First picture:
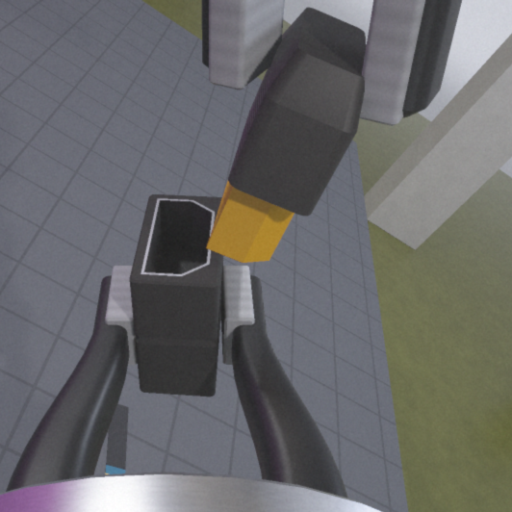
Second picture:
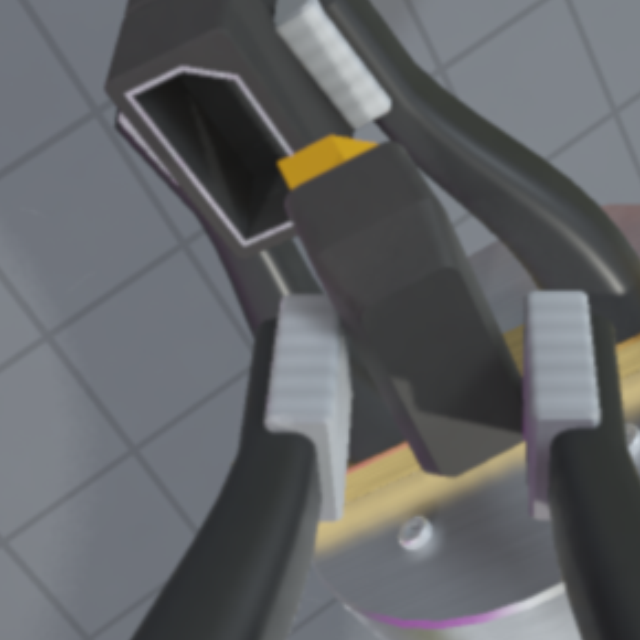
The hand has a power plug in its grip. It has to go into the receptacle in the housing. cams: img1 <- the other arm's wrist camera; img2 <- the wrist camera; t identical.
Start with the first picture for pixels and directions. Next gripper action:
Tilt the power plug's back end 19 deg left, pivoting on its tip. Turn it 7 deg counterclockwise, as seen from its back end. Move the power plug 11.8 mm left and 9.8 mm away from the camera. Then guide it straight in.
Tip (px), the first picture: [245, 224]
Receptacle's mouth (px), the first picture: [180, 235]
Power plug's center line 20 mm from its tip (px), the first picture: [293, 124]
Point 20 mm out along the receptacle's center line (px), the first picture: [179, 144]
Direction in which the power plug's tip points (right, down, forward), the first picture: [-0.32, 0.71, 0.63]
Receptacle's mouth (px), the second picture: [231, 152]
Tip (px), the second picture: [362, 222]
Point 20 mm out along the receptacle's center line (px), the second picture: [215, 262]
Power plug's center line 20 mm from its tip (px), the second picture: [410, 307]
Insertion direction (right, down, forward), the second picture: [-0.03, -0.68, 0.73]
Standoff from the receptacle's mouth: 10.1 mm
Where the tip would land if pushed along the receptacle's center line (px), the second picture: [364, 169]
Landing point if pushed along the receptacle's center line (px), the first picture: [242, 269]
